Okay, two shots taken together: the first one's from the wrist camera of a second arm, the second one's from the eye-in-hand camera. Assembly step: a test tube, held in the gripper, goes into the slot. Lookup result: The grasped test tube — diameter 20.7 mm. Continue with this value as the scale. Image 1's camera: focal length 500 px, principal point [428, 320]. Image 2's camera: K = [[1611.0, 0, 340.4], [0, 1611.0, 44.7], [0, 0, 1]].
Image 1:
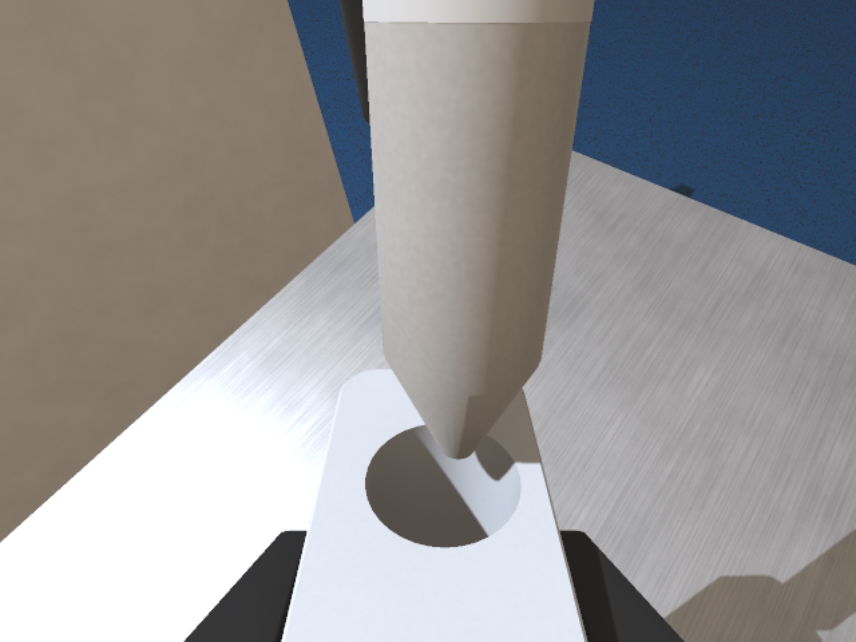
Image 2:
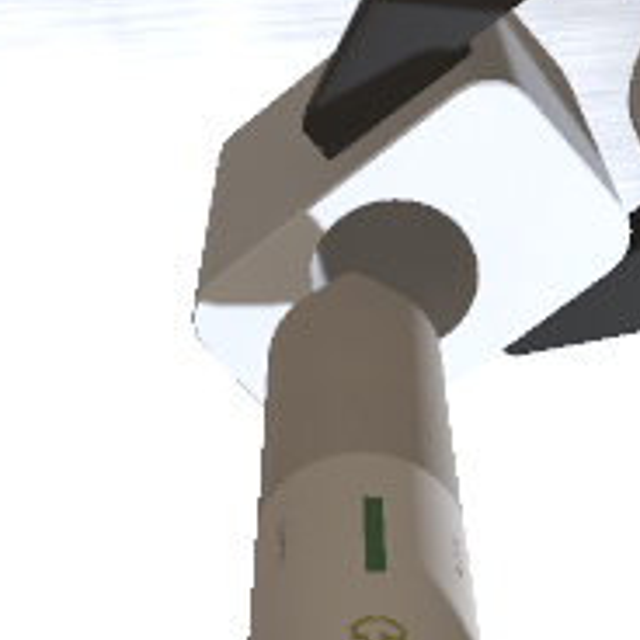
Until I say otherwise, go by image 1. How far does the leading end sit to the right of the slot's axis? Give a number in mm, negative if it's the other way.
2.0
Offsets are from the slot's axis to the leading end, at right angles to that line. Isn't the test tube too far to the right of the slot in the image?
Yes
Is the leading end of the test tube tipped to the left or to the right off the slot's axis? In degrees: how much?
0°
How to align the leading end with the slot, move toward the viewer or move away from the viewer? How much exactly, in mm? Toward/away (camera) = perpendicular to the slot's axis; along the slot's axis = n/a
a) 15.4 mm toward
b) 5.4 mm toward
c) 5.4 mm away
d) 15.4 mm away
b
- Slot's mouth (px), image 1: [442, 477]
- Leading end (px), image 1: [457, 446]
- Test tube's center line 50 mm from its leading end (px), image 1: [473, 79]
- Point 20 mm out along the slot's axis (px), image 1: [445, 364]
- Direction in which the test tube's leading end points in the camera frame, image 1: [0.00, 0.85, 0.52]
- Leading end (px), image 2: [352, 290]
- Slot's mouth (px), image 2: [394, 276]
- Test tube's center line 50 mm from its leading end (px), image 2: [359, 515]
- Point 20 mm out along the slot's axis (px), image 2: [401, 351]
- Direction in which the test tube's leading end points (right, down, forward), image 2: [-0.01, -0.31, 0.95]
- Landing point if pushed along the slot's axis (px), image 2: [352, 288]
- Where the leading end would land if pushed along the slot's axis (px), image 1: [457, 449]
